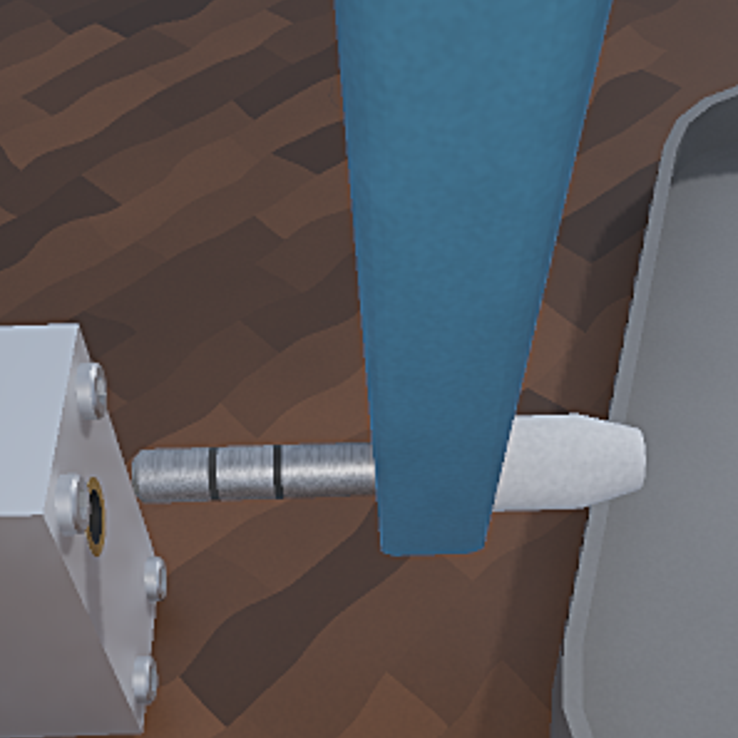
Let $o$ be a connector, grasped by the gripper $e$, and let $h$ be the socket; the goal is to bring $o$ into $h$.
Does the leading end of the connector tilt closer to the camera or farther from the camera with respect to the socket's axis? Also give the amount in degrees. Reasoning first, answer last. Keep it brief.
If it were straight, the connector would be seen about 78° from end-on
It's seen about 78° from end-on
Its back end leans 78 - 78 = 0°
Final answer: 0 deg

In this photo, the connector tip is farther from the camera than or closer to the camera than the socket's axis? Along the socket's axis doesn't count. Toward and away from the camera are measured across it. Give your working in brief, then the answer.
Leading end at (135, 476), socket at (95, 516)
Gap along the axis ≈ 5.5 mm
Pushed straight in, it lands at (88, 478)
Its miss has a component of 4.5 px closer to the camera
Scale that way ≈ 2.2 px/mm
Offset = 4.5 / 2.2 = 2.0 mm
Final answer: Closer

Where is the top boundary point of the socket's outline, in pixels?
(93, 489)

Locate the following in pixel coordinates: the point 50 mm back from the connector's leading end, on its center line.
(558, 462)

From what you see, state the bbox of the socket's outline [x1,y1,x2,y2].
[87, 489, 102, 544]
